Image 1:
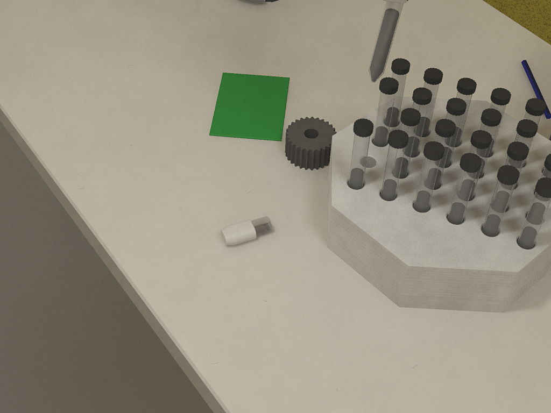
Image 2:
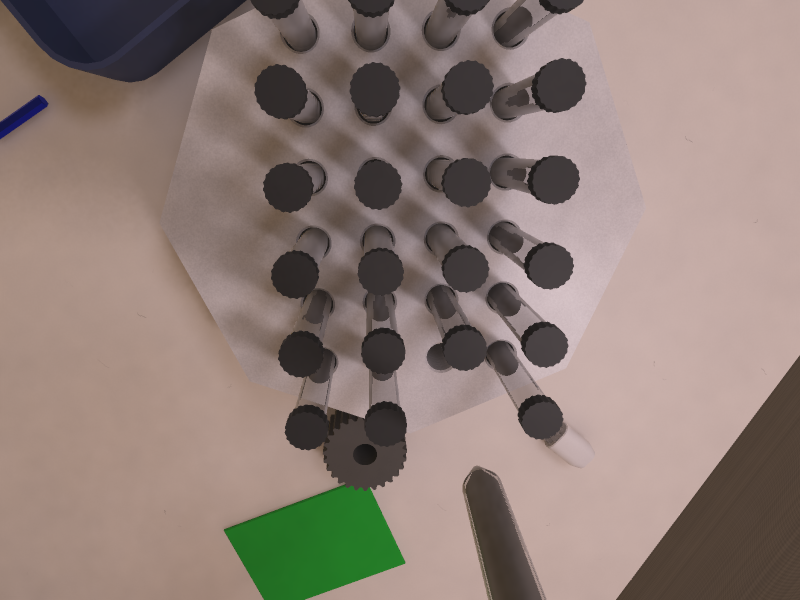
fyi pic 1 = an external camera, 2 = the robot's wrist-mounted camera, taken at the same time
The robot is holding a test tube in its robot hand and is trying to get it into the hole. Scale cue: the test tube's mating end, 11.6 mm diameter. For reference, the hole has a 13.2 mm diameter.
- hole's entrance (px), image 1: [368, 161]
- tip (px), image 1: [373, 81]
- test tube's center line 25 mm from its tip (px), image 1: [380, 54]
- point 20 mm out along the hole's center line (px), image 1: [371, 143]
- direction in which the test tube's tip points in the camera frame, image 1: [-0.13, 0.67, 0.73]
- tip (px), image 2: [476, 469]
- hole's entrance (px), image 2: [441, 357]
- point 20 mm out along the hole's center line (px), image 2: [447, 375]
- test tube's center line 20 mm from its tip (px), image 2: [488, 506]
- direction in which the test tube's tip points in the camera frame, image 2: [0.00, -0.17, 0.98]
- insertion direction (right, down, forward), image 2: [-0.04, -0.27, 0.96]
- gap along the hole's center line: 79.5 mm
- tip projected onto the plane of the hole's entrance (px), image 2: [442, 367]
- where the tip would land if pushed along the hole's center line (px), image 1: [362, 159]
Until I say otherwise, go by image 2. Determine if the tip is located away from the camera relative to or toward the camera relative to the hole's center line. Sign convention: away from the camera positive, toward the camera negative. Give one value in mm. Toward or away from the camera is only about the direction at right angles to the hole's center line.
4.9
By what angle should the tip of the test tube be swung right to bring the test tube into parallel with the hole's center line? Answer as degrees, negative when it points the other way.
-1
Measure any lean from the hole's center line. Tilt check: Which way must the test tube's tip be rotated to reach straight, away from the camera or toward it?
The tip must be rotated 6° toward the camera.
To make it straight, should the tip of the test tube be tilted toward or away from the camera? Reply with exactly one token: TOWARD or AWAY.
TOWARD
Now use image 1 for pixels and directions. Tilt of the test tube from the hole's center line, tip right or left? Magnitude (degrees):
6° left
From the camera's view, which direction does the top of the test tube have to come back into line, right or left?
Left
